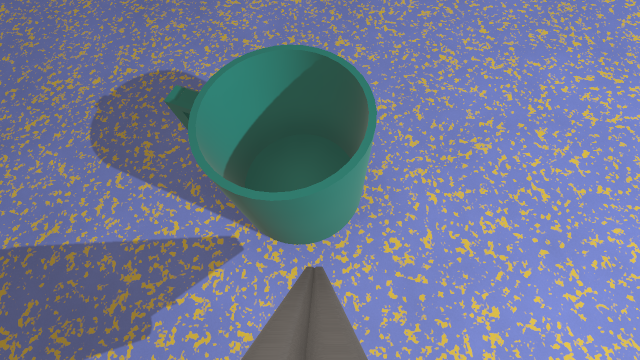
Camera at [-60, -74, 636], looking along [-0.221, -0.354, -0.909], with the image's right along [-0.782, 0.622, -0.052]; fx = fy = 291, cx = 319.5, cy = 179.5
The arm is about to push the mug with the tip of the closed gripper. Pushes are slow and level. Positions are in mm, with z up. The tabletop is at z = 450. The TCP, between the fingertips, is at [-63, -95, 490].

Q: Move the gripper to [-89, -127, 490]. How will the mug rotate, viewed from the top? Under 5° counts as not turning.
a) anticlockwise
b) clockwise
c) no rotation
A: a

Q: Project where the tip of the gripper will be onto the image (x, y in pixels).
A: [315, 192]

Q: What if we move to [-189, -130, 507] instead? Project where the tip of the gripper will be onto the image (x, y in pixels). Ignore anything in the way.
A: [448, 74]

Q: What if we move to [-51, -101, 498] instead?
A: [282, 275]

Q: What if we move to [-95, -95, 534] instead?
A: [373, 201]
